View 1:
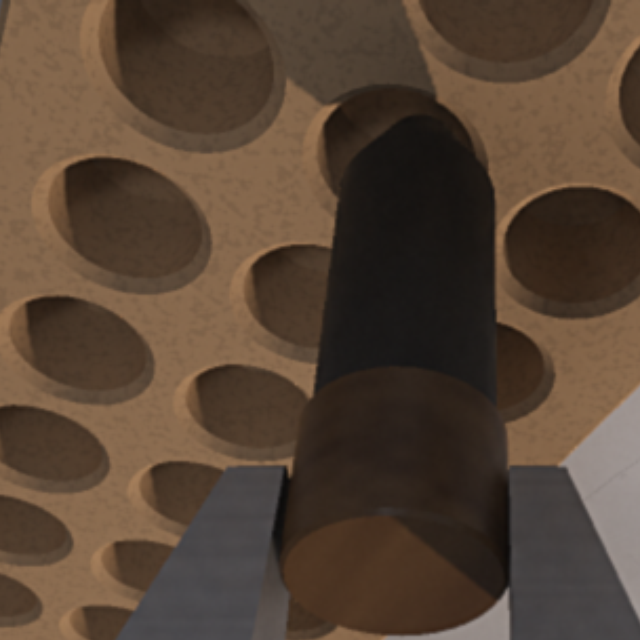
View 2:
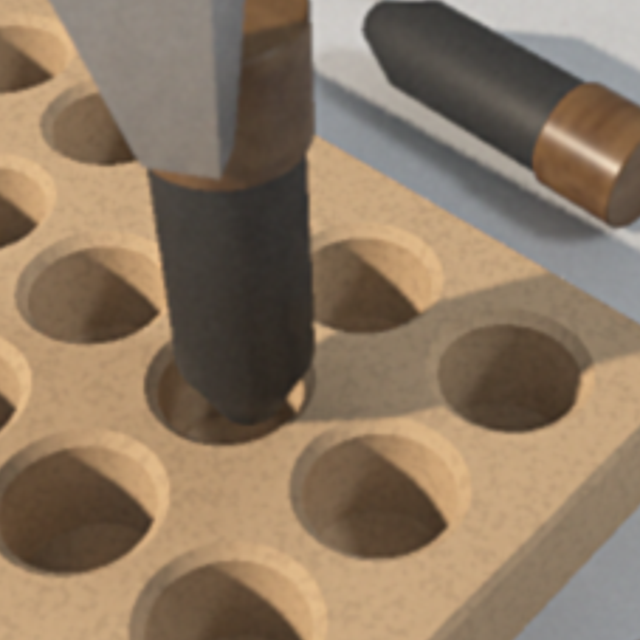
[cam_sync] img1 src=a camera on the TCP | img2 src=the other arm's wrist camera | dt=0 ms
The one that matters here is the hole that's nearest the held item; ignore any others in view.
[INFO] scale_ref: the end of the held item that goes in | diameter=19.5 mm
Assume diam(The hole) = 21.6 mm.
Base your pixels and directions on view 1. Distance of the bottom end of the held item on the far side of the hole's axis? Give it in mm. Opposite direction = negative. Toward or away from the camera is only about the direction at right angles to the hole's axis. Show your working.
View 1: tip at (420, 144), hole at (395, 168)
View 2: tip at (250, 401), hole at (230, 380)
Let g be the gap along the axis, d the offset away from view 1's camera, and s the offset to the right in view 1
s ≈ 2.9 mm
In view 1 it looks -3.5 mm out along the axis: 0.59 g + 0.8 d - 0.01 s = -3.5
In view 2 it looks 2.6 mm across the axis (right is positive): -0.88 d - 0.48 s = 2.6
Solving: g = 0.3 mm, d = -4.5 mm
Answer: -4.5
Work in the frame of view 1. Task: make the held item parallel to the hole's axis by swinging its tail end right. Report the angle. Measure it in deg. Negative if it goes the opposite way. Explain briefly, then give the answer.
Tip at (420, 144)
50 mm back along its center line: (403, 434)
If it were straight, that would be at (391, 433)
The difference has a component of 12.4 px right
At about 9.66 px/mm, that's 12.4 / 9.66 = 1.3 mm
Its tail end leans asin(1.3 / 50) = 1° that way, so its tip points left
Answer: -1
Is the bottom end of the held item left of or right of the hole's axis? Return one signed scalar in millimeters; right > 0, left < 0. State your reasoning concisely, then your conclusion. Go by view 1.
Tip at (420, 144), hole at (395, 168)
Gap along the axis ≈ 0.3 mm
Pushed straight in, it lands at (420, 143)
Its miss has a component of 22.2 px right
Scale that way ≈ 7.57 px/mm
Offset = 22.2 / 7.57 = 2.9 mm
Answer: 2.9
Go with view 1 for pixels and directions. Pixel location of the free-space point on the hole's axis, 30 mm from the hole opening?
(376, 324)
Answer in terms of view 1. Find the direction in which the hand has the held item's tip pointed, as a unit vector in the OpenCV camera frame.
[0.00, -0.80, 0.60]
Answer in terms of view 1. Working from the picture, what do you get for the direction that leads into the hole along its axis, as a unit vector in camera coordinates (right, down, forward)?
[0.03, -0.80, 0.60]
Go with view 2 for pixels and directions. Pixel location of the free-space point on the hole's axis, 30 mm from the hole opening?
(215, 227)
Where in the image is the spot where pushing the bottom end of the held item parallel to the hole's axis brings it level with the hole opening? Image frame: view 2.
(250, 402)
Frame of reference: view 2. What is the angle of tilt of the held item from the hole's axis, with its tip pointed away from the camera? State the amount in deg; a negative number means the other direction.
1
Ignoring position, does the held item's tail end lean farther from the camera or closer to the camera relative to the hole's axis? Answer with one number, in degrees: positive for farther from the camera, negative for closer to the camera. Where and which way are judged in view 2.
-1
